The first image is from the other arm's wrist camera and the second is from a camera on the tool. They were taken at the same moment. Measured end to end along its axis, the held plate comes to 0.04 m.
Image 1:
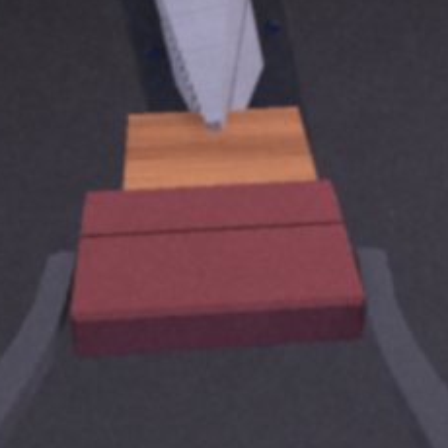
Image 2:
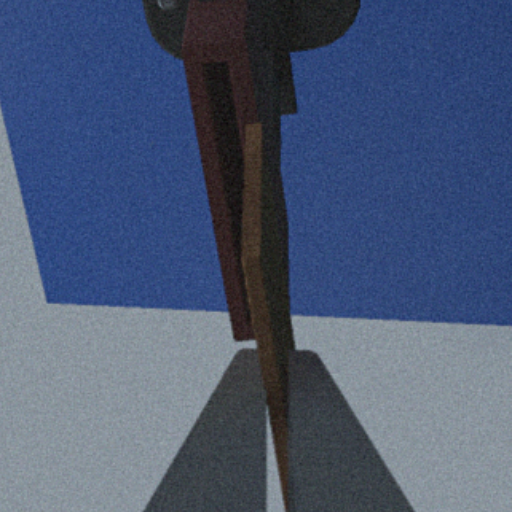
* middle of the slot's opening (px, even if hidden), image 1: (210, 205)
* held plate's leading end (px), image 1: (221, 188)
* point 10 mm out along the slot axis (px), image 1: (208, 182)
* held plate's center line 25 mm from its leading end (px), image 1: (216, 140)
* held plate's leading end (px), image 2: (275, 261)
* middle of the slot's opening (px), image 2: (239, 200)
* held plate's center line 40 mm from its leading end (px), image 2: (276, 412)
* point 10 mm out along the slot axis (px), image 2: (238, 229)
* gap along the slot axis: 16 mm
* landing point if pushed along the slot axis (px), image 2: (275, 213)
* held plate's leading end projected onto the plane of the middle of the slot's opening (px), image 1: (224, 225)

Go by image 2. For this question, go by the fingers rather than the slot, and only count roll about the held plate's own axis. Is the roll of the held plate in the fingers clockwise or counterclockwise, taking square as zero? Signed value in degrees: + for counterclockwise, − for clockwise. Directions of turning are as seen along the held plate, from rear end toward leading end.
10

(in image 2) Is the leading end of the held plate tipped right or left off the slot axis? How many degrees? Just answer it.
0°

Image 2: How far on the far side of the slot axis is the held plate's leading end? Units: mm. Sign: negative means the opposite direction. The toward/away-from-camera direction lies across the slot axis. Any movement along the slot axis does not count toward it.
2

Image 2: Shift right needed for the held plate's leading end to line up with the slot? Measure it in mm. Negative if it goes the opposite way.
-6

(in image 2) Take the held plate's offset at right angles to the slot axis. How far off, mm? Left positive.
-6 mm
